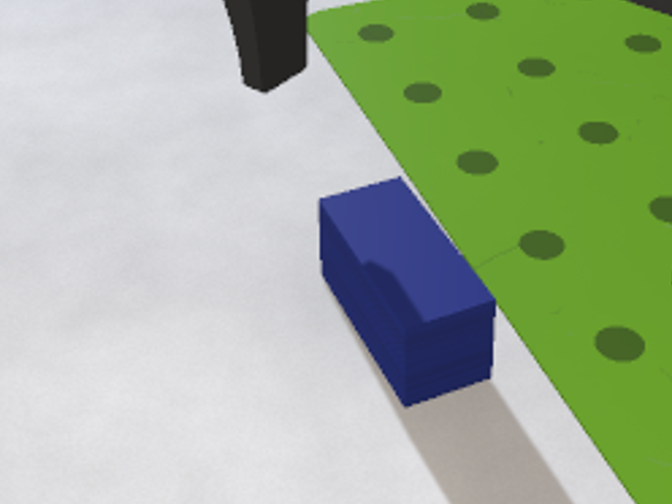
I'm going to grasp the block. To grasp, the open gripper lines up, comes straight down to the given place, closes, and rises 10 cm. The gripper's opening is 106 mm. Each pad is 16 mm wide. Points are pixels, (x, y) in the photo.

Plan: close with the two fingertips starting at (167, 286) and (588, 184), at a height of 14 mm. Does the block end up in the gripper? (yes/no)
yes
